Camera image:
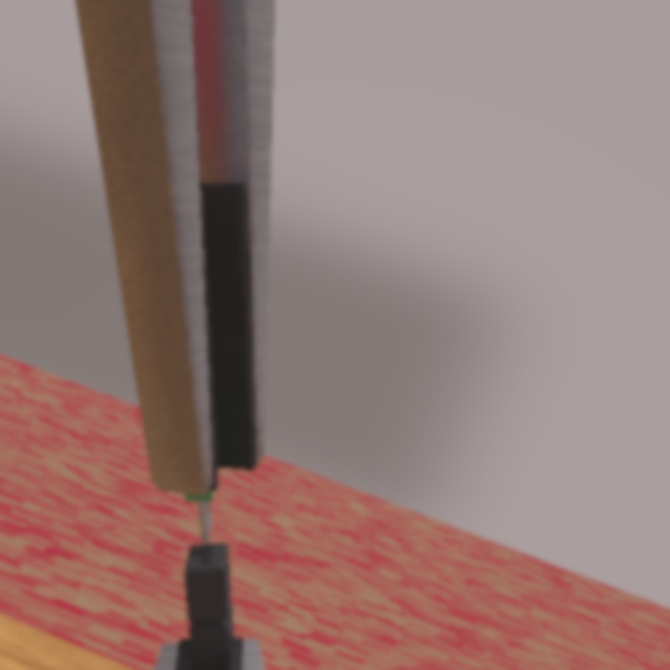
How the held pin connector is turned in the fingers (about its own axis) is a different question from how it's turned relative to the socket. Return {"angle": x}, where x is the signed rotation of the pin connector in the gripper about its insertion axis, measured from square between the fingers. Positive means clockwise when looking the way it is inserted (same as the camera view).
{"angle": -23}

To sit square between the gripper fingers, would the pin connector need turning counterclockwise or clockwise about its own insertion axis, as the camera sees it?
Clockwise

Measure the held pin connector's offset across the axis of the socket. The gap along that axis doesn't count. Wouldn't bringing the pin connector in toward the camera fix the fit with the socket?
Yes

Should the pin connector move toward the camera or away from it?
toward

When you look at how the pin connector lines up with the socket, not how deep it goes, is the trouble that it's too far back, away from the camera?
Yes
